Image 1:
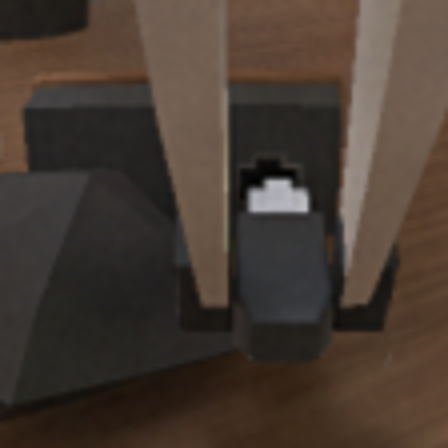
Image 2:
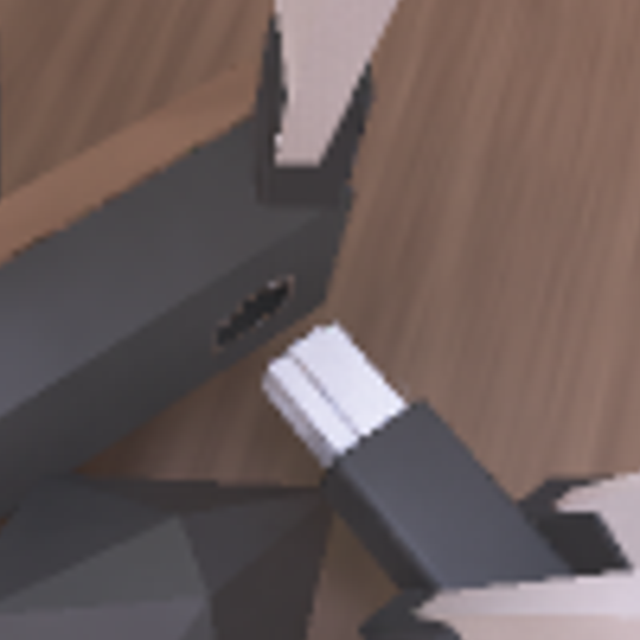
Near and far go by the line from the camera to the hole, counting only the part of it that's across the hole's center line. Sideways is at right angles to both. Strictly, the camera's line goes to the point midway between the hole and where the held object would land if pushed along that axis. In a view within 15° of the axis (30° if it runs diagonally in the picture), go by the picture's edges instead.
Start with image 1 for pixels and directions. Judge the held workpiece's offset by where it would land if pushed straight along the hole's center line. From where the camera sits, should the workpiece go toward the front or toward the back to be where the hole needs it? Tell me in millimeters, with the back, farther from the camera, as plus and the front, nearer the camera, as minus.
-1.5 mm
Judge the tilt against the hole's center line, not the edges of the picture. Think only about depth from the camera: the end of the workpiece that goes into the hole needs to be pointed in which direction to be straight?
Away from the camera
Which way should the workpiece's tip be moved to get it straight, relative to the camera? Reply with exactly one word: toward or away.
away
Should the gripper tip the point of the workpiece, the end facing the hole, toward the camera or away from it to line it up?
Away from it
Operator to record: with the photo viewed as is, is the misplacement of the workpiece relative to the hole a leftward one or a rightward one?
Rightward
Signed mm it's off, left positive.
-1.5 mm
